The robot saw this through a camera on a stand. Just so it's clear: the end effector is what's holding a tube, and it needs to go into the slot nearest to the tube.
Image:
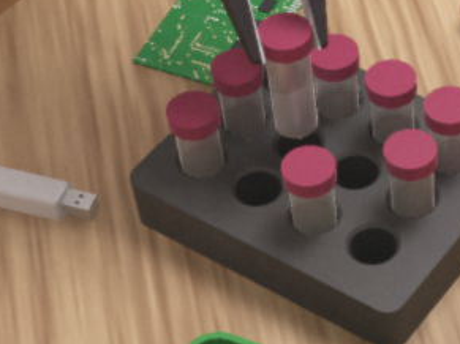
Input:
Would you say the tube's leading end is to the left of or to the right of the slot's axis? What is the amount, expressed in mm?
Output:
0 mm
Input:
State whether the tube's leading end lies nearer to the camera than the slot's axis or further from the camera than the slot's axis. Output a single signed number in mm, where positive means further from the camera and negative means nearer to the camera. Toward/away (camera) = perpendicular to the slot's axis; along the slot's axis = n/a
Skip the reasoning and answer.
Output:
-1
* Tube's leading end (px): [296, 124]
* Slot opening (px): [298, 142]
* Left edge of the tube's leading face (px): [277, 126]
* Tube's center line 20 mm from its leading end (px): [291, 86]
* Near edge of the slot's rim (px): [300, 159]
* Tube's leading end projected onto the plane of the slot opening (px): [299, 143]
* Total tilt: 0°
